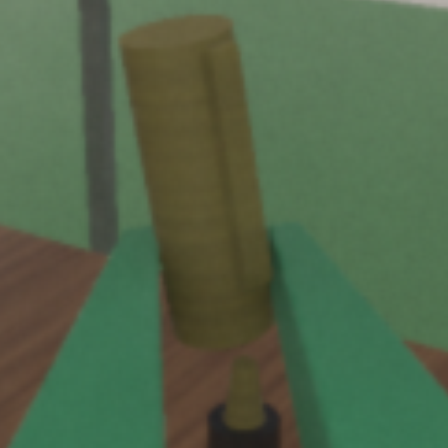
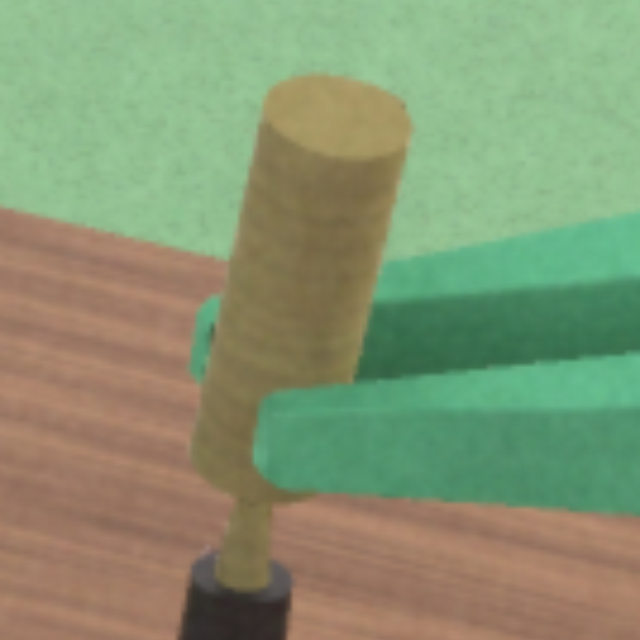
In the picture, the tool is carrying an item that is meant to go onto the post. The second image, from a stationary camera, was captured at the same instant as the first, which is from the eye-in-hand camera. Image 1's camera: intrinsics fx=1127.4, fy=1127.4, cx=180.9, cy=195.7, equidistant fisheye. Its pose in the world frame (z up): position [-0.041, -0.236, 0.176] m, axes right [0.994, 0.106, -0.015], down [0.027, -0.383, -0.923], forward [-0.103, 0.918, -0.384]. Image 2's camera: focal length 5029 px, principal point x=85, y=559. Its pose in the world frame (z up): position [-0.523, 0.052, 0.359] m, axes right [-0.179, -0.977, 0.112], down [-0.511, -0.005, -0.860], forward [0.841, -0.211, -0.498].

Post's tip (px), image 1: x=244, y=362
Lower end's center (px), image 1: x=224, y=323
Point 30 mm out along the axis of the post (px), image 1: x=246, y=182
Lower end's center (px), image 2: x=259, y=463
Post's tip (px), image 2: x=253, y=496
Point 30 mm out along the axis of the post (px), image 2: x=289, y=260
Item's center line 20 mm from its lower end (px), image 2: x=292, y=318
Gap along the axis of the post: 6 mm
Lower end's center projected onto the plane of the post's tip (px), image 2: x=252, y=511
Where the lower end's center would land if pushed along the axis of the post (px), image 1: x=224, y=358
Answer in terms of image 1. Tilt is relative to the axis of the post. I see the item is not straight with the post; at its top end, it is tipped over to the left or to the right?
It is tipped to the left.
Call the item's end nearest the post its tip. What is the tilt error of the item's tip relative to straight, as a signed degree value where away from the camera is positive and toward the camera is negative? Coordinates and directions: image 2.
+8°
